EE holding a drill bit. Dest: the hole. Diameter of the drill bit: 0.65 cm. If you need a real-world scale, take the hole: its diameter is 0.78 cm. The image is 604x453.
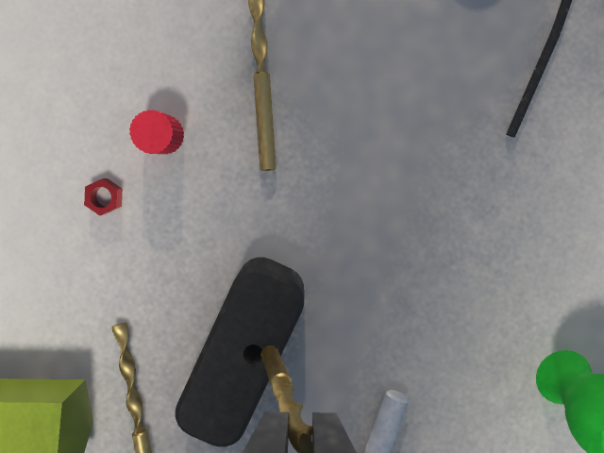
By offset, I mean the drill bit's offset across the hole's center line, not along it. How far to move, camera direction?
2.5 mm away from the camera.

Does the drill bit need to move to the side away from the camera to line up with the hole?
Yes

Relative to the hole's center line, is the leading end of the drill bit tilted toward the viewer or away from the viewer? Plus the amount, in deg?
away, 7 degrees

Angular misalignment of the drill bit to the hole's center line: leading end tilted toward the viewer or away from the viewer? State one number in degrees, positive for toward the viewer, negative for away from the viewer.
-7

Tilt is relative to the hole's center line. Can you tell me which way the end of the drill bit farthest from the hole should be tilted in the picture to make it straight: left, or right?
Left
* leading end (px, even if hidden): (269, 353)
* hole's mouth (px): (253, 354)
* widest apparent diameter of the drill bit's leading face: 14 px
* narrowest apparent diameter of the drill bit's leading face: 13 px
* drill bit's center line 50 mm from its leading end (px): (286, 396)
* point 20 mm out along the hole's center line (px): (248, 374)
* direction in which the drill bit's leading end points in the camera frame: [-0.15, -0.02, 0.99]
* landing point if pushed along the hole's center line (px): (270, 351)
